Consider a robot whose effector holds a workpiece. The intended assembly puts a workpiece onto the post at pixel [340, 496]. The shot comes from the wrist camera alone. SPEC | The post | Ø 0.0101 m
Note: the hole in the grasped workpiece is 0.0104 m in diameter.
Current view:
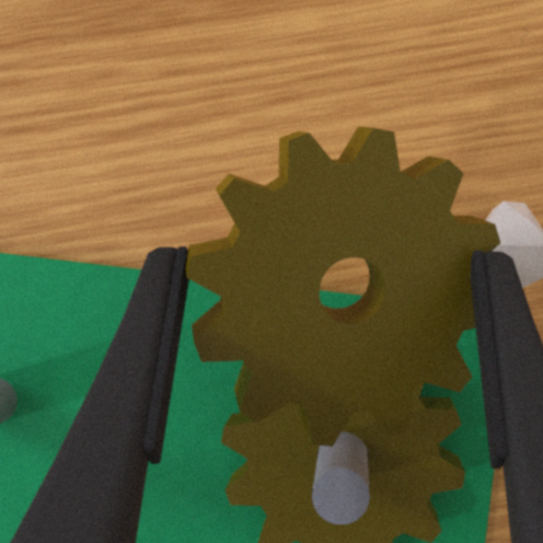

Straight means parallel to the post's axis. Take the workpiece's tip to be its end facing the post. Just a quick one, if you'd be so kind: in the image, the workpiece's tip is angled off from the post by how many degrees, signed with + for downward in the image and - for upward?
-6.9°

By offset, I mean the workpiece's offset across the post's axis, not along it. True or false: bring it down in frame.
True

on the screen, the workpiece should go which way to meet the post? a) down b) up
a

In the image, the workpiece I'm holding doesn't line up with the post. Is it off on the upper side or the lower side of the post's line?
upper

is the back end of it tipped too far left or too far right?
right

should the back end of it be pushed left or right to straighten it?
left
